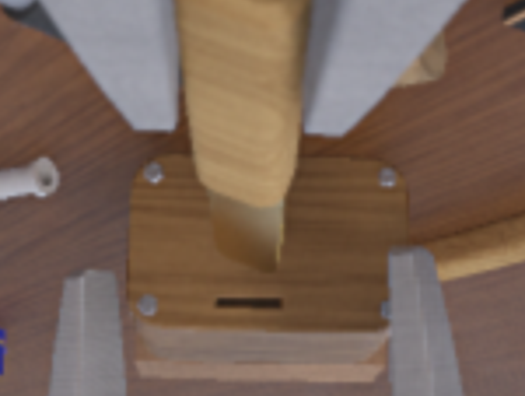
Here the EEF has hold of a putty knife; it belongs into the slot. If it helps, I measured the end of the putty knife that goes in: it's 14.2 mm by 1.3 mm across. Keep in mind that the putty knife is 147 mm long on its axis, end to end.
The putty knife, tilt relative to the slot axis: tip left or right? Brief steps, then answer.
Tip at (247, 264)
50 mm back along its center line: (246, 205)
If it were straight, that would be at (254, 199)
The difference has a component of 8.4 px left
At about 5.47 px/mm, that's 8.4 / 5.47 = 1.5 mm
Its tail end leans asin(1.5 / 50) = 2° that way, so its tip points right
Answer: Right

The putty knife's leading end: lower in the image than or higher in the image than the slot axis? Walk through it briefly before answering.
Tip at (247, 264), slot at (248, 302)
Gap along the axis ≈ 14.4 mm
Pushed straight in, it lands at (245, 279)
Its miss has a component of 22.9 px up in the image
Scale that way ≈ 4.15 px/mm
Offset = 22.9 / 4.15 = 5.5 mm
Answer: Higher

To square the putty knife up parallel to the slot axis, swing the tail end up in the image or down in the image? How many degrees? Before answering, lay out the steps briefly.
Tip at (247, 264)
50 mm back along its center line: (246, 205)
If it were straight, that would be at (254, 199)
The difference has a component of 5.9 px down in the image
At about 5.22 px/mm, that's 5.9 / 5.22 = 1.1 mm
Its tail end leans asin(1.1 / 50) = 1° that way, so its tip points up in the image
Answer: Up, 1 degree

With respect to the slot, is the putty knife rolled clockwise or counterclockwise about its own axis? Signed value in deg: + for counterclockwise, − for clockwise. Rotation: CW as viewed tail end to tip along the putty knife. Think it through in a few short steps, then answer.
Across its tip, its midline runs from (225, 256) to (268, 273)
Matched to the slot, that would run from (224, 264) to (270, 265)
So it's rolled about 21° clockwise
Answer: -21

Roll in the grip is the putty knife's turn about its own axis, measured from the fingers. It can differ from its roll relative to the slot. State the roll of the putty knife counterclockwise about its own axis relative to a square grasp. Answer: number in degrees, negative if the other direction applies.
-21

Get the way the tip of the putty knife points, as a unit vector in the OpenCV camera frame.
[0.06, 0.42, 0.91]
